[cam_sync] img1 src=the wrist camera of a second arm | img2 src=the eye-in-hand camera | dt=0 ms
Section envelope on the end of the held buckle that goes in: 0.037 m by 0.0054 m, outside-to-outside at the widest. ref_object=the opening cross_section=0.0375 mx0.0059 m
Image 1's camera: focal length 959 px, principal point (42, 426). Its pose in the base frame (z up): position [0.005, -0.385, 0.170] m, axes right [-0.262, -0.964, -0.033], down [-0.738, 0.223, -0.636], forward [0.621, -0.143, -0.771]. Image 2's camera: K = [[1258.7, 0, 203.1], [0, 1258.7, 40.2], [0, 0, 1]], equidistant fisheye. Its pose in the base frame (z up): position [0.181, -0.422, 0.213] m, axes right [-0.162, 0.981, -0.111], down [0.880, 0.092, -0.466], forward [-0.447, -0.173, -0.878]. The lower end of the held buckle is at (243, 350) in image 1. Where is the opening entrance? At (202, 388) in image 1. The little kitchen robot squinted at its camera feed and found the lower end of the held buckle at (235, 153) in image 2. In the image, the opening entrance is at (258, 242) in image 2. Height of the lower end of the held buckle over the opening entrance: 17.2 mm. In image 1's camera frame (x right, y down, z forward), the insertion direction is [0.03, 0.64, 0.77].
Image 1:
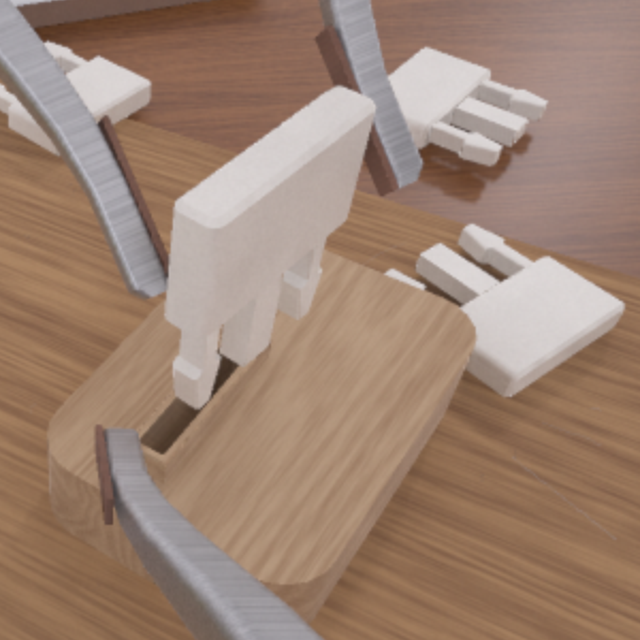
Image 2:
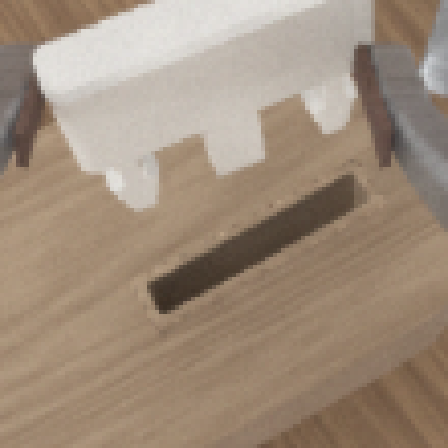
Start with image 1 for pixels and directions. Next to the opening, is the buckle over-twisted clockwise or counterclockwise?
clockwise
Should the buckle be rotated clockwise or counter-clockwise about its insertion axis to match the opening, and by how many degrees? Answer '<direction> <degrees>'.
counter-clockwise 7.2
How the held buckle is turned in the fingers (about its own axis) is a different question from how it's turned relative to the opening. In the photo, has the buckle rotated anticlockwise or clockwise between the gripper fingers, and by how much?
It has rotated 21.0° anticlockwise between the fingers.
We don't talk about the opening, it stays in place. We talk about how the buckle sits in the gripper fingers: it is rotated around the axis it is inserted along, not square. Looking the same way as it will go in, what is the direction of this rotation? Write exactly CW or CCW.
CCW
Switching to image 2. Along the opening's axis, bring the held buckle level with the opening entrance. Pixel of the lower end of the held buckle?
(244, 195)
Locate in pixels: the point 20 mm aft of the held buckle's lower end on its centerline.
(221, 94)
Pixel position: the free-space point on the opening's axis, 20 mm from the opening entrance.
(248, 197)
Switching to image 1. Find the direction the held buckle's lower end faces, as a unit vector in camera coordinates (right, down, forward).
[0.03, 0.64, 0.77]
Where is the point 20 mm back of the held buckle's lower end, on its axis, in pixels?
(259, 265)
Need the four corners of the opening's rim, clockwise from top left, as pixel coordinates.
(236, 327), (261, 339), (163, 455), (137, 441)
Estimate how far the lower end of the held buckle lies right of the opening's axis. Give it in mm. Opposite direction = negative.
6.5
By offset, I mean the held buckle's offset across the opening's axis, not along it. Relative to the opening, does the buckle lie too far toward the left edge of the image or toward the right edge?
It lies too far toward the right edge.
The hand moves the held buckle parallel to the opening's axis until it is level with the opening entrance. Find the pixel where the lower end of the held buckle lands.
(232, 412)
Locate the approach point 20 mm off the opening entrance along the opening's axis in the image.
(212, 315)
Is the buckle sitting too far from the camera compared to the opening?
No
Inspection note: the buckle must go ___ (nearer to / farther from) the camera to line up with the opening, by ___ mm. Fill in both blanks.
Farther from, 5.1 mm
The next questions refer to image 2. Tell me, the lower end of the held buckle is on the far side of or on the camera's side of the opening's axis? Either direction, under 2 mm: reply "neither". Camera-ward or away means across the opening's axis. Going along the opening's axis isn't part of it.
Far side
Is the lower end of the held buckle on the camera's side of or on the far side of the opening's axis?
Far side
